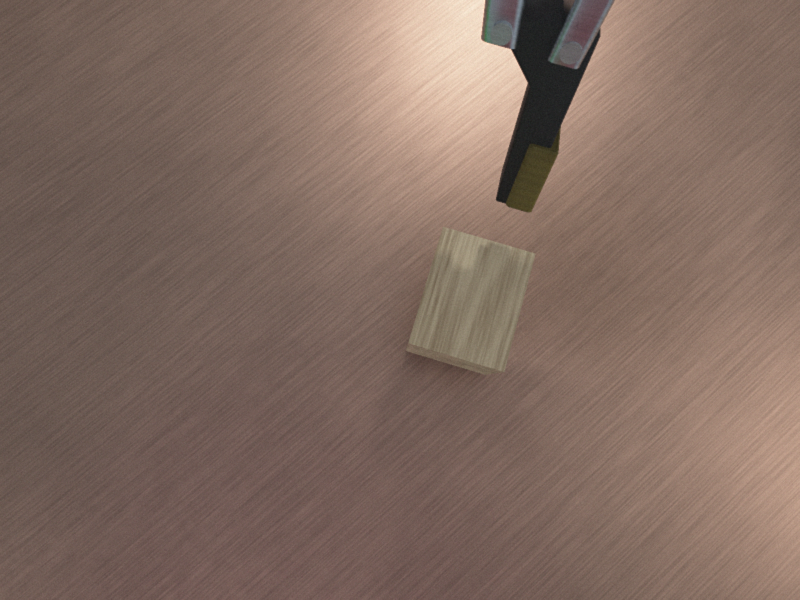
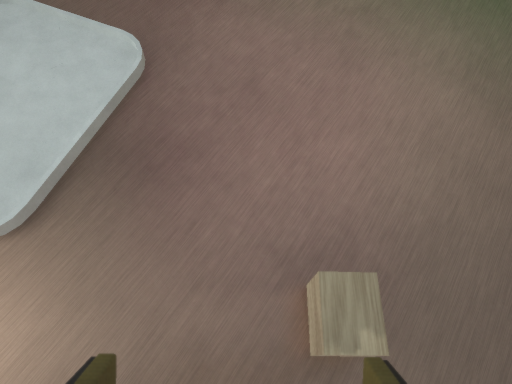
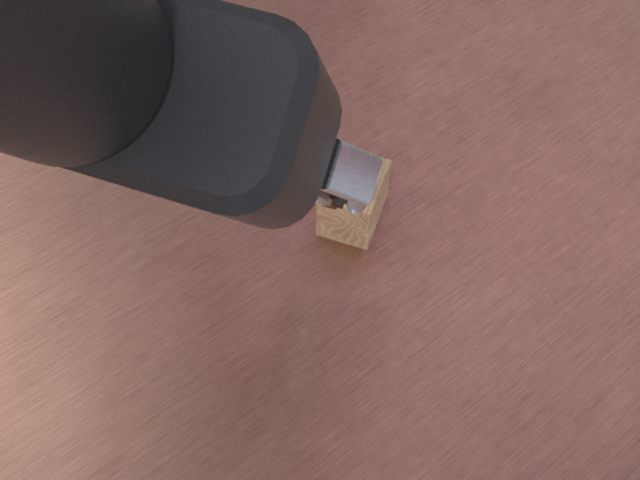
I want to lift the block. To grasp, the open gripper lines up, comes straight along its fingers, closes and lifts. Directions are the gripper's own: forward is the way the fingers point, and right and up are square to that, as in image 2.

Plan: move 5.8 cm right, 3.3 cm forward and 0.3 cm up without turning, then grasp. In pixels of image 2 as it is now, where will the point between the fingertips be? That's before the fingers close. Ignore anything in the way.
(357, 332)

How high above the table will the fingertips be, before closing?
3.4 cm

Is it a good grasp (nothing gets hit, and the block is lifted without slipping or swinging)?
Yes

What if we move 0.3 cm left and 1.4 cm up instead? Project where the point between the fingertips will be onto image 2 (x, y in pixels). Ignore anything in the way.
(233, 343)
